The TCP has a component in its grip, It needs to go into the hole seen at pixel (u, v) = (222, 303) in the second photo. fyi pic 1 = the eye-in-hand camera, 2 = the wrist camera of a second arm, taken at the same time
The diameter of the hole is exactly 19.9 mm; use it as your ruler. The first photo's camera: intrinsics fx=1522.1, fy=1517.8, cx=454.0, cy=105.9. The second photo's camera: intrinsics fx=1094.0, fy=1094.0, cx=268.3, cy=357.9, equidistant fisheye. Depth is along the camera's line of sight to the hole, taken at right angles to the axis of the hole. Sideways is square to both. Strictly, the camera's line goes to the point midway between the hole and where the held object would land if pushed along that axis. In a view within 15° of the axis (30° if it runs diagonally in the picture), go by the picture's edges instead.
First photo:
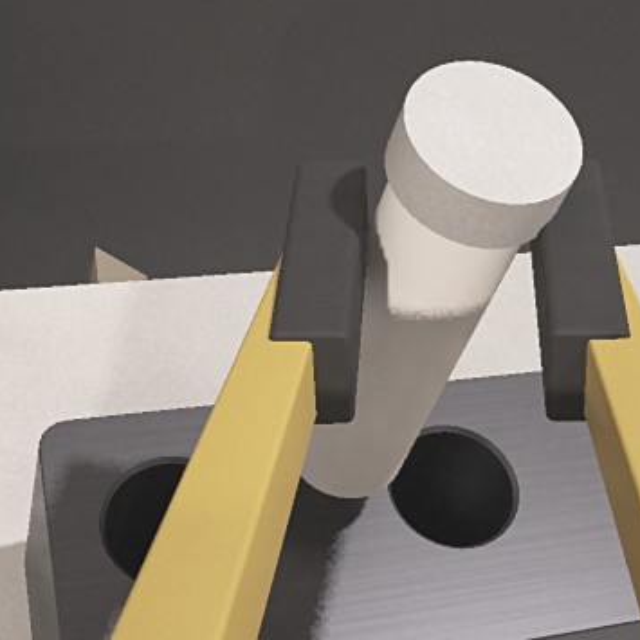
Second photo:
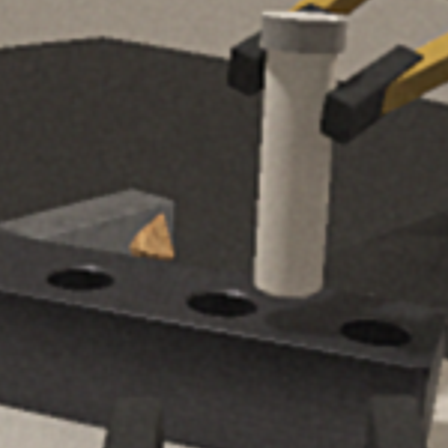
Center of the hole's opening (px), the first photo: [453, 485]
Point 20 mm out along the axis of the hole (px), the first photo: [488, 417]
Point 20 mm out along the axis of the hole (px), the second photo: [227, 234]
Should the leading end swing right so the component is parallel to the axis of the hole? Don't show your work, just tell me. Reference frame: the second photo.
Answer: No
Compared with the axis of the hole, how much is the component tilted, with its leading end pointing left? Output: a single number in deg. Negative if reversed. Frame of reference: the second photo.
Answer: -2
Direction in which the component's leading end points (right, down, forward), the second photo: [-0.05, 0.92, 0.38]
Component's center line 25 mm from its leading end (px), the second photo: [293, 197]
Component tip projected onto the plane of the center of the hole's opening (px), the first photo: [330, 477]
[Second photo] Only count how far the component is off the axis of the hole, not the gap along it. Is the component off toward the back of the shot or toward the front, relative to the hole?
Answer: Toward the front
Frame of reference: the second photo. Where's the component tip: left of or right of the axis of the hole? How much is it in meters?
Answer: Right, 0.017 m
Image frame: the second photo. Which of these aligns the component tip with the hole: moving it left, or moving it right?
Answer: Left
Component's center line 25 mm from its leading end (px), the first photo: [386, 354]
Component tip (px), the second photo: [287, 287]
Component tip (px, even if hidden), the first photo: [342, 446]
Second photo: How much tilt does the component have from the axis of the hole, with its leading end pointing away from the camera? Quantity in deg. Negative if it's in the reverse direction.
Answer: -1
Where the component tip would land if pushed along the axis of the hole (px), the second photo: [284, 319]
